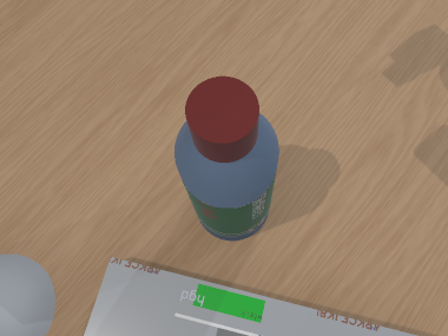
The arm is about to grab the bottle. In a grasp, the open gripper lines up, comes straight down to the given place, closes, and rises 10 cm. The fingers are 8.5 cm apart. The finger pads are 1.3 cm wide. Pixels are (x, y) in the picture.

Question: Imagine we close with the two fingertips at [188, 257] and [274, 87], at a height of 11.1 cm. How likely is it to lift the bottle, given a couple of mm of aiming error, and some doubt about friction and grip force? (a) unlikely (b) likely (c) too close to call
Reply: c
